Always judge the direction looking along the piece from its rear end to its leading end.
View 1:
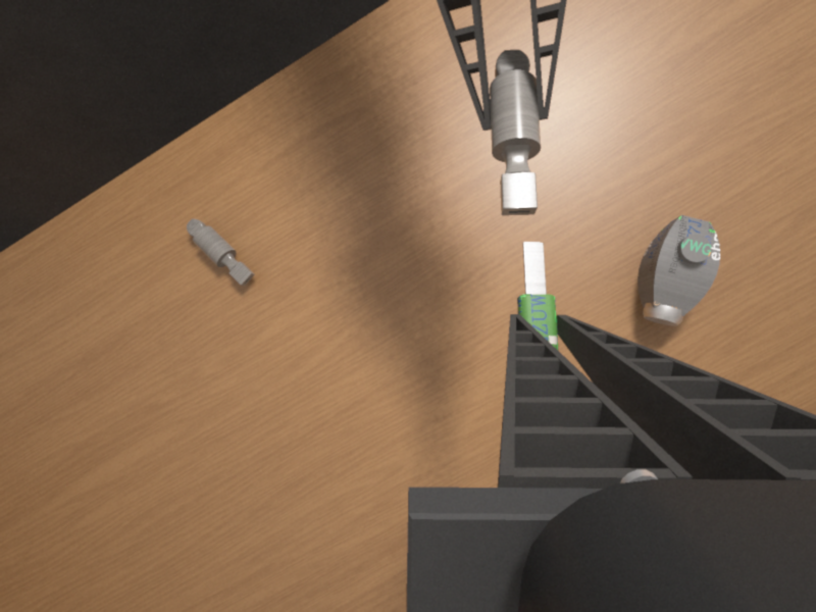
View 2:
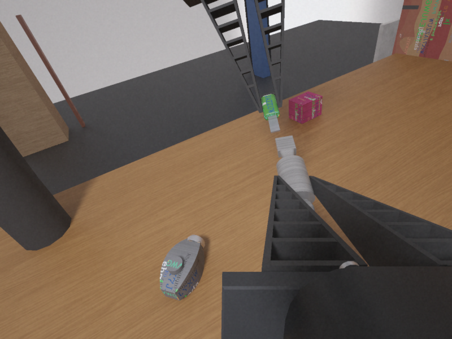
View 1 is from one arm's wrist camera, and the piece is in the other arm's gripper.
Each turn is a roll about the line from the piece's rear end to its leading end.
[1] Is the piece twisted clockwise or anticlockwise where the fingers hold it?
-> Anticlockwise
